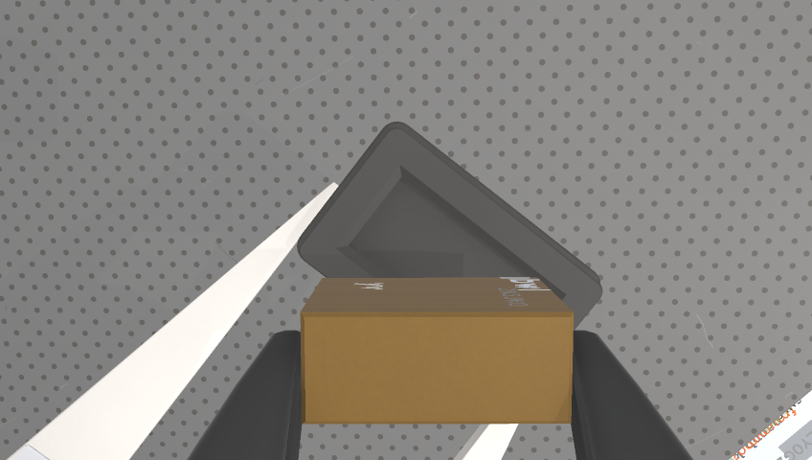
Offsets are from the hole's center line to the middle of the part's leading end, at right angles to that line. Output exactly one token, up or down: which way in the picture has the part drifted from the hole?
down
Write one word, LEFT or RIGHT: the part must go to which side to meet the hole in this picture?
RIGHT
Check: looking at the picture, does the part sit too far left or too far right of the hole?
Too far left
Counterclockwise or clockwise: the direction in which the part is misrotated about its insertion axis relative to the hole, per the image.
counterclockwise
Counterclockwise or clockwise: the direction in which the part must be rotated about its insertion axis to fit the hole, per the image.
clockwise
